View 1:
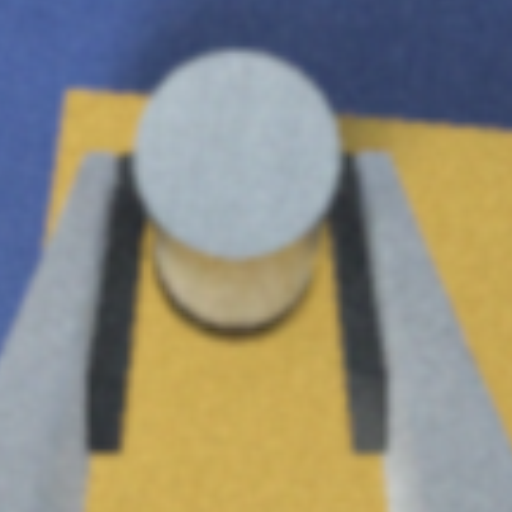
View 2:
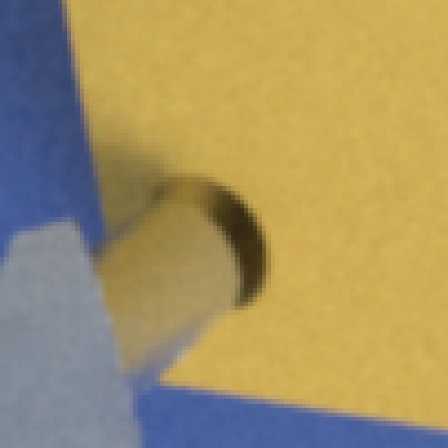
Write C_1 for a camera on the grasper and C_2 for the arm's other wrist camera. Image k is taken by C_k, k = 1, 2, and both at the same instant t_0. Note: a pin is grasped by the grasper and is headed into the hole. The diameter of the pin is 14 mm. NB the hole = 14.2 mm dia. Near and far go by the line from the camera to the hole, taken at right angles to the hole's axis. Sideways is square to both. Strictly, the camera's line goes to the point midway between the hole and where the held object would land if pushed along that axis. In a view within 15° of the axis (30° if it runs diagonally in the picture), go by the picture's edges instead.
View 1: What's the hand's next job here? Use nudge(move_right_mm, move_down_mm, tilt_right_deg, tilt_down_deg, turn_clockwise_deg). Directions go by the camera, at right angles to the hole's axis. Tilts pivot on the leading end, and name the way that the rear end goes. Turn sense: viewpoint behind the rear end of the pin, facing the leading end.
nudge(0.0, 0.0, 0, 0, 0)
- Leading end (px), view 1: [237, 242]
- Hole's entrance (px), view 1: [237, 251]
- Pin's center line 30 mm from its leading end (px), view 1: [237, 173]
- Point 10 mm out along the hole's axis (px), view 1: [237, 233]
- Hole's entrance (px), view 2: [205, 242]
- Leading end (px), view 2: [181, 263]
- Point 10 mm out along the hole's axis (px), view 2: [157, 283]
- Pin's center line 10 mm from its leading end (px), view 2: [130, 305]
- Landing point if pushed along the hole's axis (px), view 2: [205, 242]
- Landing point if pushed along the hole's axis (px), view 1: [237, 251]
